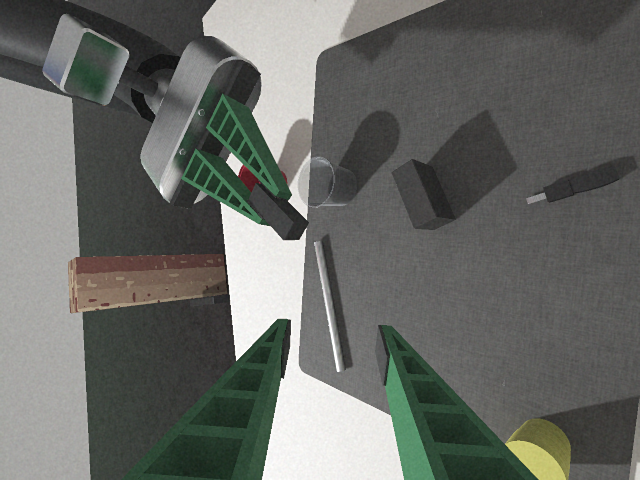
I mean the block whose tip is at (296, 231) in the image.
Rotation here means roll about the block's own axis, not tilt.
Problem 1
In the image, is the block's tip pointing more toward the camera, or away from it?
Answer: toward
